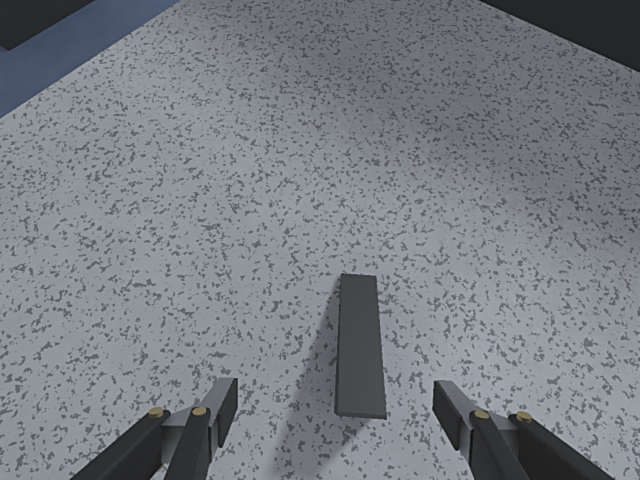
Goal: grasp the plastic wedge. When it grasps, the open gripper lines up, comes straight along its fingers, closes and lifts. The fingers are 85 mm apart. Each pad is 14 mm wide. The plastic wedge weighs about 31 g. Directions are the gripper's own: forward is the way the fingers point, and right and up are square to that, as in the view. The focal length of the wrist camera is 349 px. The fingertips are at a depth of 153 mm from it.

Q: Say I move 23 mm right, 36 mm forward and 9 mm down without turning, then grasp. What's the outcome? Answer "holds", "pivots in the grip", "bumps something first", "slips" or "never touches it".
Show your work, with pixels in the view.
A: Open fingertips: (295, 373) and (451, 375)
Their height above the table: 13 mm
Way in: clear.
The fingers overlap it by 28 mm from their tips.
Width at the pads: 23 mm
Once gripped, the pads press on it head-on.
Weight: about 31 g
Center of mass: (358, 357)
The pads can hold that.
Answer: holds
